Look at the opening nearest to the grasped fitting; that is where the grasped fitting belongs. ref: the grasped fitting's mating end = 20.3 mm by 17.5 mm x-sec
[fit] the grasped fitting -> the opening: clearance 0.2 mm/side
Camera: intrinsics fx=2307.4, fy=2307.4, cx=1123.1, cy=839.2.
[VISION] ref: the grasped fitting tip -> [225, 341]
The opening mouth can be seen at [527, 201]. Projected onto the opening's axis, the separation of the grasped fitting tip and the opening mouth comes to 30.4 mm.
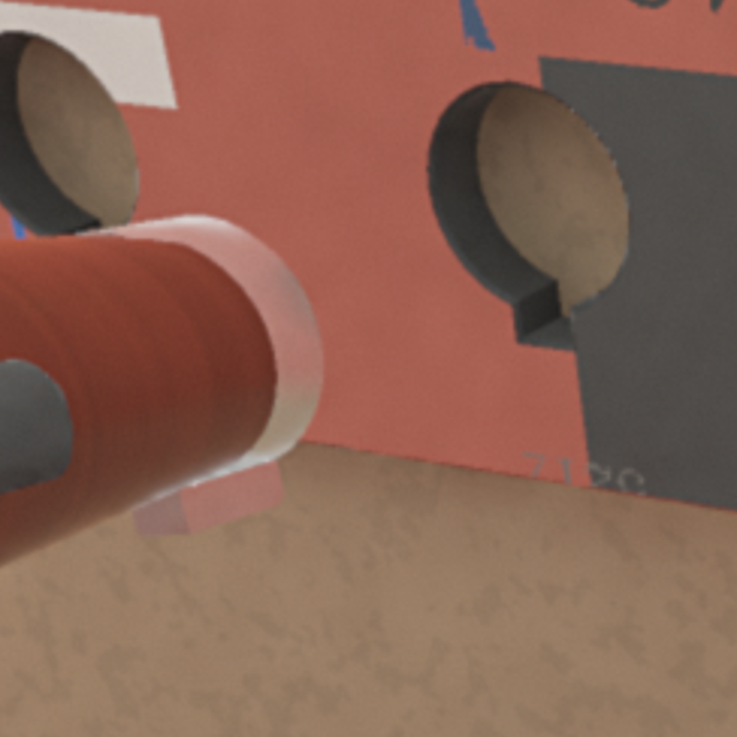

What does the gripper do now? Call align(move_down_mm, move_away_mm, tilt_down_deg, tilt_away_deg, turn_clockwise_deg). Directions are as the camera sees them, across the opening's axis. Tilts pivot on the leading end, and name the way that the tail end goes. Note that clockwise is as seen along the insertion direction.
align(0.1, -5.9, 8, 4, 10)
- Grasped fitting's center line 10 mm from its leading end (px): [123, 365]
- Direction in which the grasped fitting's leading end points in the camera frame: [0.34, -0.35, 0.87]
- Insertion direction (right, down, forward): [0.36, -0.48, 0.80]
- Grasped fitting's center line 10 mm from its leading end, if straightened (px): [126, 388]
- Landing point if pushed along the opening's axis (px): [474, 224]
